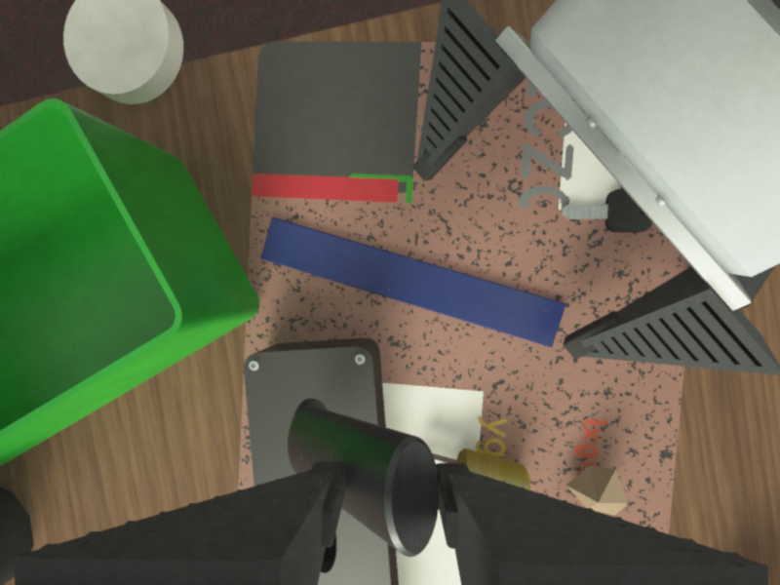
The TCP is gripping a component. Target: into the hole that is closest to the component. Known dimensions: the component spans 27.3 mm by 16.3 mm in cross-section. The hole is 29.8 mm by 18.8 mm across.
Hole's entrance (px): (312, 430)
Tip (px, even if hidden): (306, 440)
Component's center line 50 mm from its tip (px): (368, 472)
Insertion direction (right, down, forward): [0.10, -0.04, 0.99]
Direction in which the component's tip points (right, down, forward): [-0.54, 0.14, 0.83]
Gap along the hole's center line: 23 mm
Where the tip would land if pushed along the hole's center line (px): (322, 420)
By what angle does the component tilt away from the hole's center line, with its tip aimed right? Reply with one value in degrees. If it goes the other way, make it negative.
-38
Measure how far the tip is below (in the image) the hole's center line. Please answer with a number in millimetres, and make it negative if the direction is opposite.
-5
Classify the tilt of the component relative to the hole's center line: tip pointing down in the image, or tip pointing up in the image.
Down
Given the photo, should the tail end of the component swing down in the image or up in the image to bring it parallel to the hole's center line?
Down
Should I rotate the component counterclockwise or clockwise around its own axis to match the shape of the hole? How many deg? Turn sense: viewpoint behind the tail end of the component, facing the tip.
Counterclockwise, 5 deg
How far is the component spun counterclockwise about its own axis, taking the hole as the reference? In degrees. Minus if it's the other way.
-5
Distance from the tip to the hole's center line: 7 mm
